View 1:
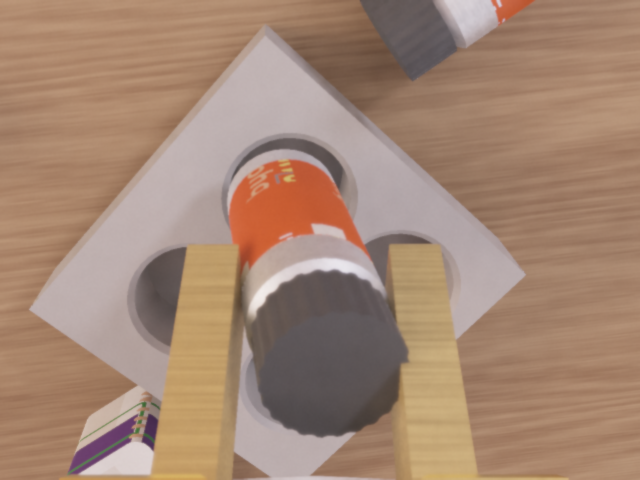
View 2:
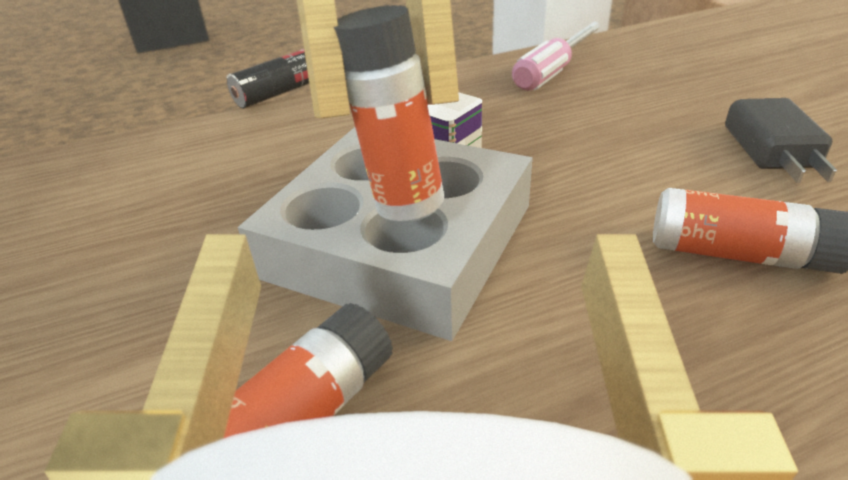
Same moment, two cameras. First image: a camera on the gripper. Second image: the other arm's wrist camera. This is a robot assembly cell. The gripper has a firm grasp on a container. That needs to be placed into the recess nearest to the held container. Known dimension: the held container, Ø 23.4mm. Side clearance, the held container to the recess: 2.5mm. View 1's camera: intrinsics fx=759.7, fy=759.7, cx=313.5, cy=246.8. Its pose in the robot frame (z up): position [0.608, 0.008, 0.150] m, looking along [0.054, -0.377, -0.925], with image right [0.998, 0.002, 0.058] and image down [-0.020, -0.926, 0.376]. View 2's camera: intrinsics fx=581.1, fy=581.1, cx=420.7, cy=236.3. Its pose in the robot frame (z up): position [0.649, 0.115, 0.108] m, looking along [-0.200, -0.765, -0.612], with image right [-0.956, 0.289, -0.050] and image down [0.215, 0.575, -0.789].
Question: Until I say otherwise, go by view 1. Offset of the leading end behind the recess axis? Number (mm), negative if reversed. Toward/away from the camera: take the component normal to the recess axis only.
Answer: -4.1

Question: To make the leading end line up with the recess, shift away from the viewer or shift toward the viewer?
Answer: away

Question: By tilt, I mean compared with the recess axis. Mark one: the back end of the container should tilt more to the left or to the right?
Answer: left

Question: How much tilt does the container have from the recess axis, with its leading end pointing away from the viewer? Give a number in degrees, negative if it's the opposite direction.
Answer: -6.0

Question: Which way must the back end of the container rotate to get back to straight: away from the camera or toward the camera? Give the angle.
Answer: Toward the camera, 6.0°
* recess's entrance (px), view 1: (290, 199)
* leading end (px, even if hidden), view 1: (281, 197)
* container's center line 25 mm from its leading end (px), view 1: (297, 251)
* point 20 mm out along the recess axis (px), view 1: (292, 230)
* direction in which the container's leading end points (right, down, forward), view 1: [-0.16, -0.46, 0.87]
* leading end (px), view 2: (411, 206)
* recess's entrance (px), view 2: (404, 225)
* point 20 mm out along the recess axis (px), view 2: (400, 177)
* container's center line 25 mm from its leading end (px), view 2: (396, 140)
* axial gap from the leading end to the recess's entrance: 10.1 mm
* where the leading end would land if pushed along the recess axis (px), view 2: (412, 230)
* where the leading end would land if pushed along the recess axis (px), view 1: (280, 183)
